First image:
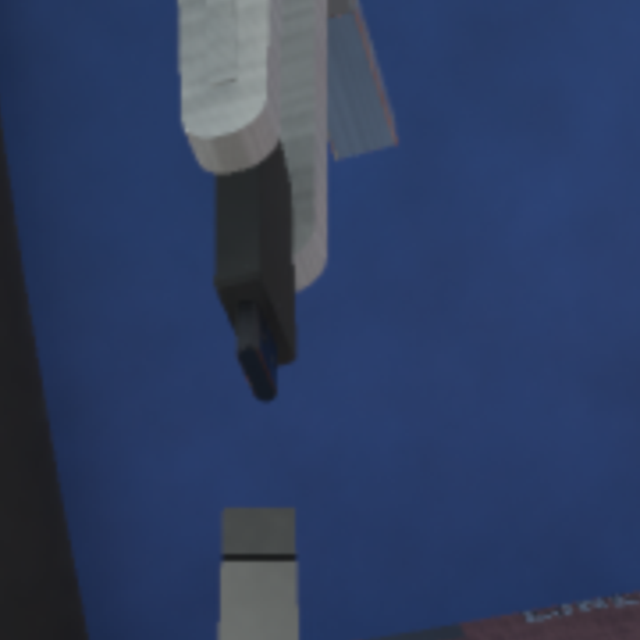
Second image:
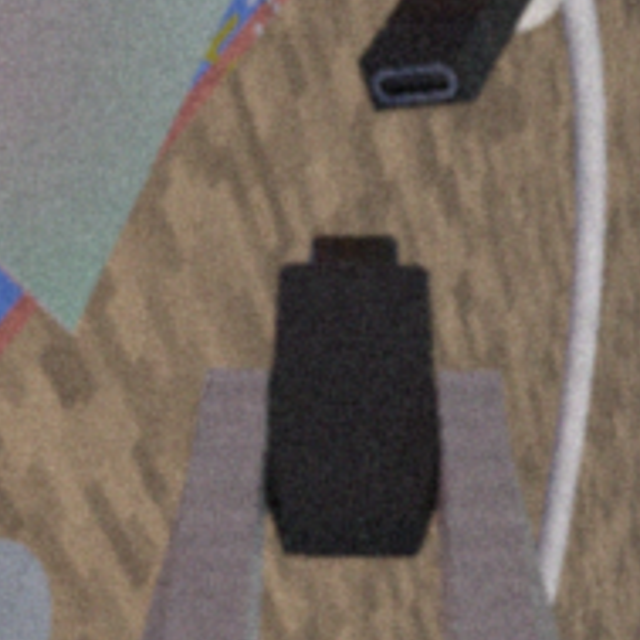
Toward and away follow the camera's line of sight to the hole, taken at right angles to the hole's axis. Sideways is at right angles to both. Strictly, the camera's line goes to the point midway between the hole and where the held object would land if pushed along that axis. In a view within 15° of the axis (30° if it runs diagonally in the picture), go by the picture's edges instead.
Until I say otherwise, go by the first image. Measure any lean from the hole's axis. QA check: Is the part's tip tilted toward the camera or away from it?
The tip is tilted 20° away from the camera.

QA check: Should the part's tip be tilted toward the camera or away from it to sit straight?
The tip should be tilted 20° toward the camera.

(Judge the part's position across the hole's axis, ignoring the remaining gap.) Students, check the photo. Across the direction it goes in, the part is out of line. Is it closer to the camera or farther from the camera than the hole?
Closer
